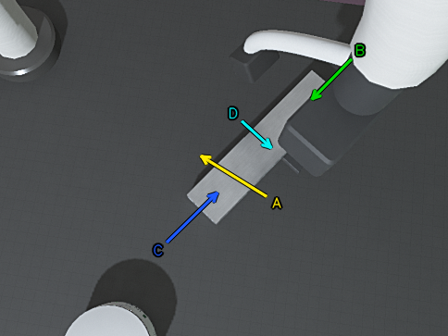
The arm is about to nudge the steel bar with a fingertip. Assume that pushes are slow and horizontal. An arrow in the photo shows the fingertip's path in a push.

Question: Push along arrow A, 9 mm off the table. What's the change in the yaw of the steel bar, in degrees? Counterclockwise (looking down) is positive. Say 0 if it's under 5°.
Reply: -36

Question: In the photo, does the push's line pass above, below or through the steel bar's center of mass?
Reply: Below it

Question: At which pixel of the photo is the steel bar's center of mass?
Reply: [264, 146]

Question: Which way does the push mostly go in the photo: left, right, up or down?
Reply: left
